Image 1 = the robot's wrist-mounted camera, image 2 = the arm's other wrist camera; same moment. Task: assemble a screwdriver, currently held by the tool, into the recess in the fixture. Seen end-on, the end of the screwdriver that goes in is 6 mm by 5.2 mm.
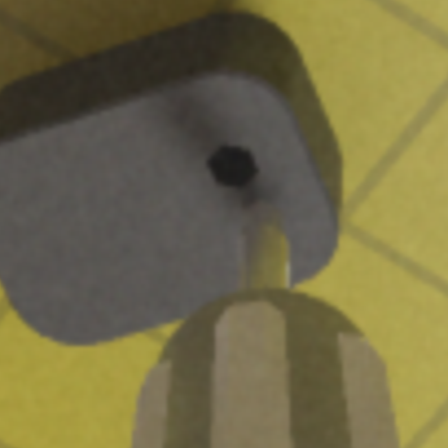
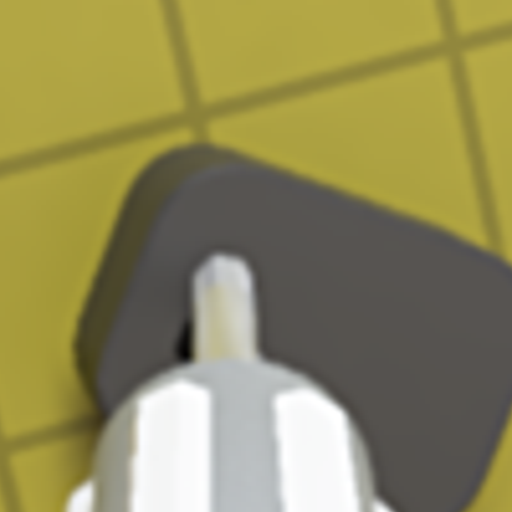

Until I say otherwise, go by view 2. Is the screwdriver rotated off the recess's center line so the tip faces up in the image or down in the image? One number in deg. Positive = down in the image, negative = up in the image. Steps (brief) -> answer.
Tip at (223, 279)
50 mm back along its center line: (229, 467)
If it were straight, that would be at (355, 393)
The difference has a component of 71.4 px down in the image
At about 11.59 px/mm, that's 71.4 / 11.59 = 6.2 mm
Its tail end leans asin(6.2 / 50) = 7° that way, so its tip points up in the image
Answer: -7

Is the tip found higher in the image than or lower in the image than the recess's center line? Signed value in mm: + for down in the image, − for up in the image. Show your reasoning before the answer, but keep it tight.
Tip at (223, 279), recess at (204, 345)
Gap along the axis ≈ 2.2 mm
Pushed straight in, it lands at (219, 275)
Its miss has a component of 68.6 px up in the image
Scale that way ≈ 9.32 px/mm
Offset = 68.6 / 9.32 = 7.4 mm
Answer: -7.4

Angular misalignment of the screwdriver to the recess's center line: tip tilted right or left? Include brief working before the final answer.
Tip at (223, 279)
50 mm back along its center line: (229, 467)
If it were straight, that would be at (355, 393)
The difference has a component of 121.6 px left
At about 11.58 px/mm, that's 121.6 / 11.58 = 10.5 mm
Its tail end leans asin(10.5 / 50) = 12° that way, so its tip points right
Answer: right

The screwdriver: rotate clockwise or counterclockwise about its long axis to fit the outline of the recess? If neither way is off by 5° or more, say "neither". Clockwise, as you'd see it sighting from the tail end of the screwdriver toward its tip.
counterclockwise
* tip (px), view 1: (262, 221)
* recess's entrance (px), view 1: (232, 166)
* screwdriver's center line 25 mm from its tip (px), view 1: (264, 291)
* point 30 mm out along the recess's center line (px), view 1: (212, 302)
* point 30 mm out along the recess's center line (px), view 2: (272, 415)
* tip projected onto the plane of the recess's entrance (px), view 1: (263, 212)

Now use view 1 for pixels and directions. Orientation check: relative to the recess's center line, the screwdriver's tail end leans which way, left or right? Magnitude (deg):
2° right

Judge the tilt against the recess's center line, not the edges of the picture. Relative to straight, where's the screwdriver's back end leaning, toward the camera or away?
It's leaning toward the camera.

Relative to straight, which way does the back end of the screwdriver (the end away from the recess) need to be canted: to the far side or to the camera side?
Far side
